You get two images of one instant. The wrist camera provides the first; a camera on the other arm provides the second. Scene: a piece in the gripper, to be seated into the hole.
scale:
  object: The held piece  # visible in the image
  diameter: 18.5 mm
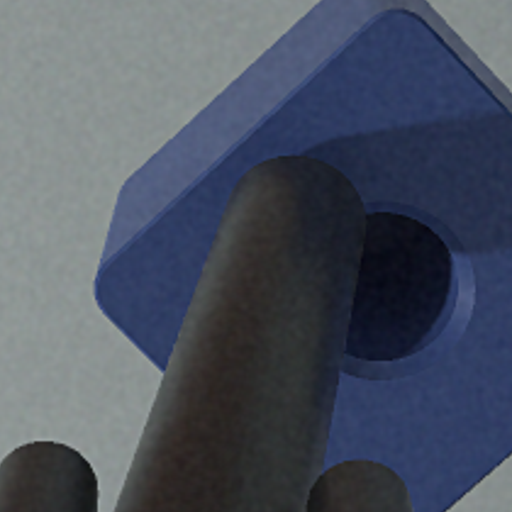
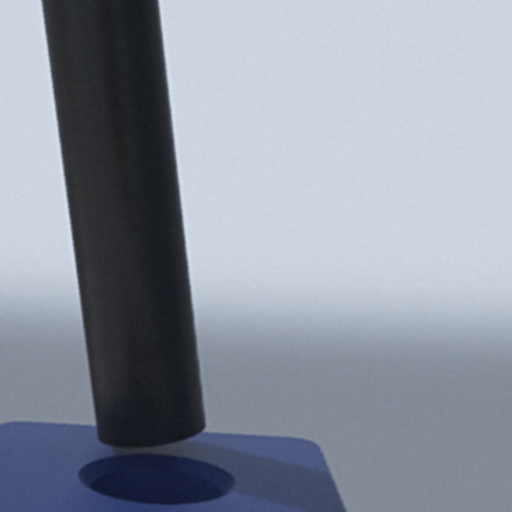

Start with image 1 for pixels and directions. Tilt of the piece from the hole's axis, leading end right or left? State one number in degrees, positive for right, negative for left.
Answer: 8
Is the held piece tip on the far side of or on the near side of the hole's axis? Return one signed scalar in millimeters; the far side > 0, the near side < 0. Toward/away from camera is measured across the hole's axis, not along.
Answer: -12.0
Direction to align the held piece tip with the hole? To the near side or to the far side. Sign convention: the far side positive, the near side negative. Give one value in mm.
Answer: 12.0
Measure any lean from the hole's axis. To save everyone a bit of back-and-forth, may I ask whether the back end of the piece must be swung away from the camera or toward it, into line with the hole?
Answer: Toward
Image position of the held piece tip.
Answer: x=295, y=222
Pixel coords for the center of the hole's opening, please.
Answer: x=382, y=291
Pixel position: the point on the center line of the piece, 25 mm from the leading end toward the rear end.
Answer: x=274, y=300
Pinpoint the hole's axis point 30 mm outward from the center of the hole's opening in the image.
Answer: x=397, y=364
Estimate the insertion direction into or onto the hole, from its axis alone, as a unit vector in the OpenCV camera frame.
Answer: [-0.02, -0.21, 0.98]
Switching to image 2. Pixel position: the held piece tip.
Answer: x=152, y=430
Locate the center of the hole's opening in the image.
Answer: x=157, y=477
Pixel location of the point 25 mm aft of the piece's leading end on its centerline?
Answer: x=134, y=285
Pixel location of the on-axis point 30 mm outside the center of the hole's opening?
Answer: x=168, y=288
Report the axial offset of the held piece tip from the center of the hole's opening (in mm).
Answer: 3.1 mm
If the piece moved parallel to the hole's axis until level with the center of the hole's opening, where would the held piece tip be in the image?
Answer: x=150, y=448
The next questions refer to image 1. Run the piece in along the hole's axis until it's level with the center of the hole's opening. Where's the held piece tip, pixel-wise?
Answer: x=295, y=216
